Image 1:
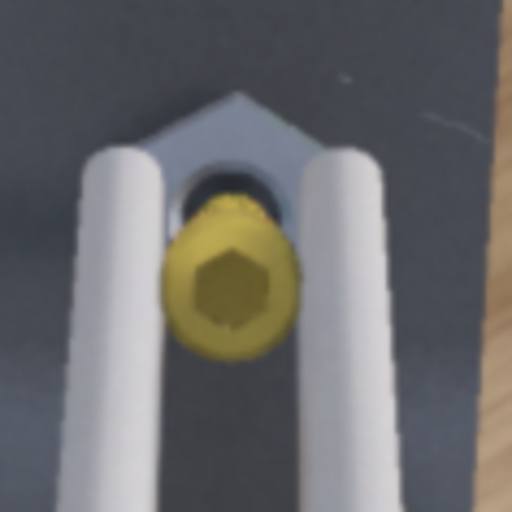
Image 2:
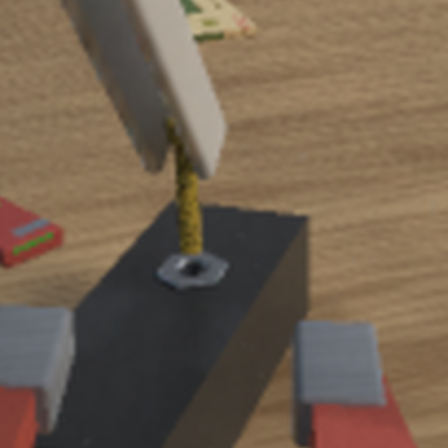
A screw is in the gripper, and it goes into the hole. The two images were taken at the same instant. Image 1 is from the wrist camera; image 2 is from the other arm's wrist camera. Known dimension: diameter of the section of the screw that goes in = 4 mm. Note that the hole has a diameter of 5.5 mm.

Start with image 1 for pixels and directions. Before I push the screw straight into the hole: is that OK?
Yes. It's lined up and straight, so push it straight in.
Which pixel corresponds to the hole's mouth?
[230, 222]
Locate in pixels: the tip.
[230, 231]
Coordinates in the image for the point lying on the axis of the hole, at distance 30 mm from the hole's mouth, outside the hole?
[229, 287]
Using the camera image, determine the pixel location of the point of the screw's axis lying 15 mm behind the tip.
[230, 262]
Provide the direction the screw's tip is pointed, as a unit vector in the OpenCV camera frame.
[0.01, -0.14, 0.99]
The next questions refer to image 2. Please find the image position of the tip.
[190, 250]
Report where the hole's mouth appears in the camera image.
[192, 267]
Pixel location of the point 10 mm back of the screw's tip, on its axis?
[187, 201]
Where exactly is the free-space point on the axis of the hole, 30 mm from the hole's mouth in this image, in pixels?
[182, 115]
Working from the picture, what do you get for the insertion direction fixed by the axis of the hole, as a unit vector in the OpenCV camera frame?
[0.00, 0.87, 0.49]
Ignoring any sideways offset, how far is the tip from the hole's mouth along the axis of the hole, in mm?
3.7 mm
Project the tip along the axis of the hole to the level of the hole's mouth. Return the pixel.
[191, 267]
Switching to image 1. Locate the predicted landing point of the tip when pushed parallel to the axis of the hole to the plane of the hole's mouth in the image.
[230, 225]
